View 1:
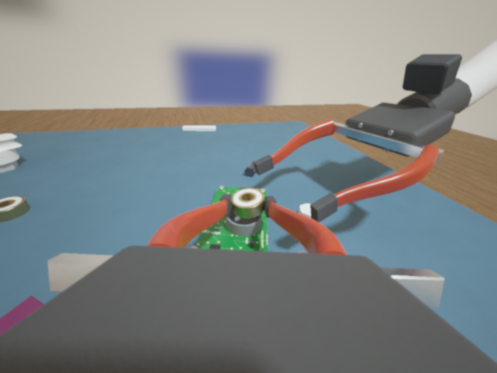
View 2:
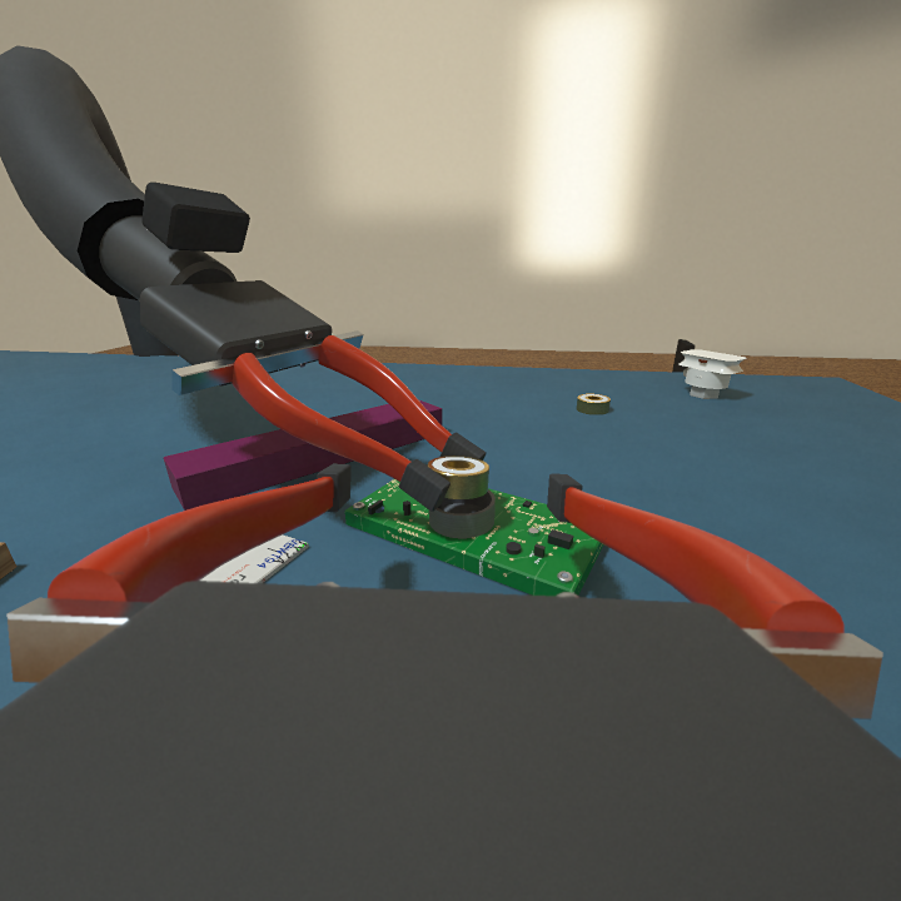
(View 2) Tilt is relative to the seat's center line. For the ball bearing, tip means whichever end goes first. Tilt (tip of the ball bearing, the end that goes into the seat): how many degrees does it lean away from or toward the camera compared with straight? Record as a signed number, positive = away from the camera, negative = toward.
-7°
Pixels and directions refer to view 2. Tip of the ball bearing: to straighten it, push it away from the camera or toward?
Away
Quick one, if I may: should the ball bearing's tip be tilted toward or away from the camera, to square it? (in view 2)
Away
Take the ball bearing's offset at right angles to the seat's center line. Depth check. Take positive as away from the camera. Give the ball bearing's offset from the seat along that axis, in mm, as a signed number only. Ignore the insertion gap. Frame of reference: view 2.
-4
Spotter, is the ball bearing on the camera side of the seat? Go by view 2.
Yes
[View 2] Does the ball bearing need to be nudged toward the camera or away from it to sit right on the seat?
Away from it
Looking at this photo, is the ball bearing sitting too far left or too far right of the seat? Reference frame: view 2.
It's sitting too far left.
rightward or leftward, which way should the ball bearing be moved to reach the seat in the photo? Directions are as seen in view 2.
rightward
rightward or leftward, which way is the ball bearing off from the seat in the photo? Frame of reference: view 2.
leftward
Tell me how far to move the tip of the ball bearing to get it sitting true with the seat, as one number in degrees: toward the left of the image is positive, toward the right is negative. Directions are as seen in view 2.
-3°
